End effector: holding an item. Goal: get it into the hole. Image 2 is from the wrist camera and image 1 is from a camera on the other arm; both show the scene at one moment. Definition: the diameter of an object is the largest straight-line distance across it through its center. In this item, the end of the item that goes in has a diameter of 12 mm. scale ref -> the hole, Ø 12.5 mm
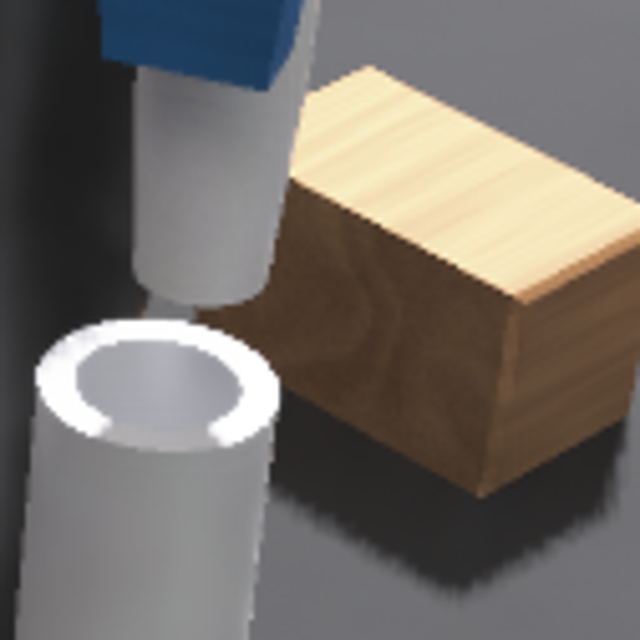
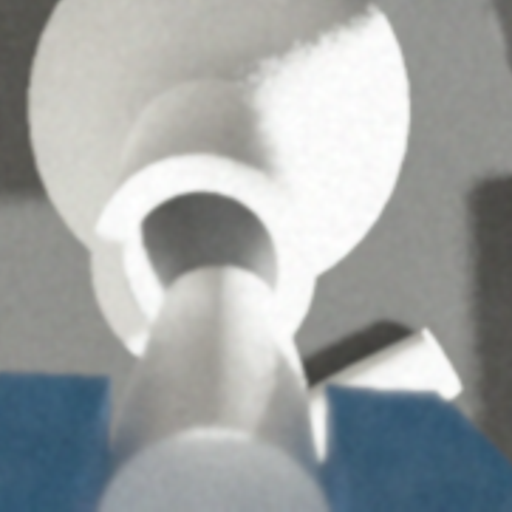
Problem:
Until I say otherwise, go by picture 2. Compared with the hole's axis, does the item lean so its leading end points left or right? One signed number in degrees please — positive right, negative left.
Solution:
-1
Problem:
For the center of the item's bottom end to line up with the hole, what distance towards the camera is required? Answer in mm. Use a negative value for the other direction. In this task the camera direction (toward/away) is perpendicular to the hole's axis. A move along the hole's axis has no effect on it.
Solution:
2
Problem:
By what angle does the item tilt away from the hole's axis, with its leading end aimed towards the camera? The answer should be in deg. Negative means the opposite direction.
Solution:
0
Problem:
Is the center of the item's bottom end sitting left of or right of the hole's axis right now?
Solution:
right
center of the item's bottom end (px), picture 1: (200, 271)
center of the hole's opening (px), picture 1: (158, 384)
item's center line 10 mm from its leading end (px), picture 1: (213, 149)
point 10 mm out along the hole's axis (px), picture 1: (170, 266)
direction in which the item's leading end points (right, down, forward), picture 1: [-0.05, 0.80, 0.60]
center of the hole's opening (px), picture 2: (202, 266)
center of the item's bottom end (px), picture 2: (218, 332)
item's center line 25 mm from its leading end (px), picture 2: (215, 493)
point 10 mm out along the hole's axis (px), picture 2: (198, 310)
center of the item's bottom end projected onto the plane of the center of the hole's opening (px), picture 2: (220, 289)
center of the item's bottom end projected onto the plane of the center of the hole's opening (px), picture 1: (187, 379)
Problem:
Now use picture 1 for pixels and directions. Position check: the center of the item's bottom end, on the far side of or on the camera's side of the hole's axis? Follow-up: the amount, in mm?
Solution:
far side, 1 mm
